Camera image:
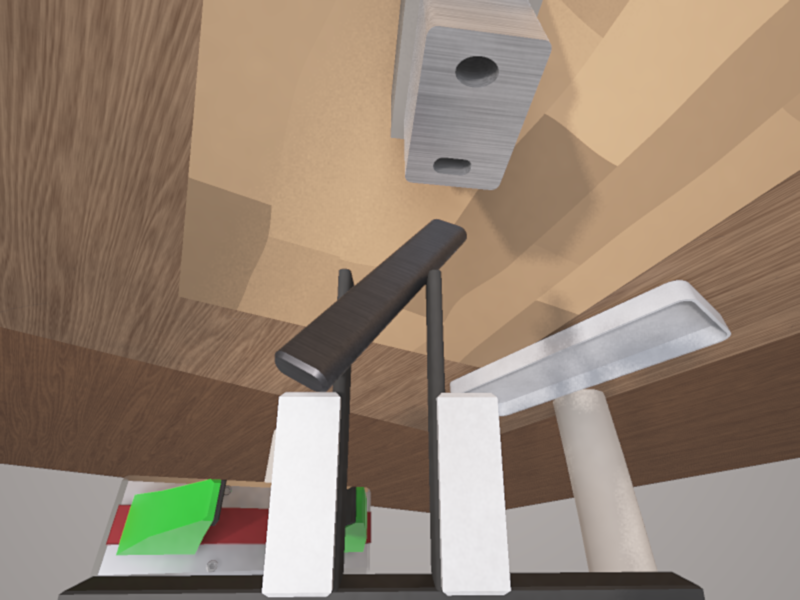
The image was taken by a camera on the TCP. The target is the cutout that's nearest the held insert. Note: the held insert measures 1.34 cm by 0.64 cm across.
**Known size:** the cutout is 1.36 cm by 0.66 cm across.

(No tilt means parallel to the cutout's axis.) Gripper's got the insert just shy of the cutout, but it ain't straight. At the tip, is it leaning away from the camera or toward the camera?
Away

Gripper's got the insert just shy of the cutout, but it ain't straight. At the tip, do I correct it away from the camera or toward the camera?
Toward

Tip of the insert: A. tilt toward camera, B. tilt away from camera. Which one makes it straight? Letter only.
A

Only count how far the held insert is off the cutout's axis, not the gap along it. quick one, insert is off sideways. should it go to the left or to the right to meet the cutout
to the right

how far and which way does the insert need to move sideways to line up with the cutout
3.8 mm right

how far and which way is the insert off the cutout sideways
3.8 mm left

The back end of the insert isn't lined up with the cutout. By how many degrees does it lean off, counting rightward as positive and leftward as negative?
-25°

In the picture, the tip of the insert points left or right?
right

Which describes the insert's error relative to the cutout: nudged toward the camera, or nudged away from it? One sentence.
It's nudged away from the camera.

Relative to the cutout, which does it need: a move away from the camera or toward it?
toward

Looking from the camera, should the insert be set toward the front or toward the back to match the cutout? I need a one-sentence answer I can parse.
It should be set toward the front.

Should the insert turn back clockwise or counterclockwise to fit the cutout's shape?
clockwise

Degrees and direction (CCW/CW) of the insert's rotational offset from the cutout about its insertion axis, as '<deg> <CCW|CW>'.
5 CCW

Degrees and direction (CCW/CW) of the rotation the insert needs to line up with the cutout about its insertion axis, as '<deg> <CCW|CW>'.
5 CW
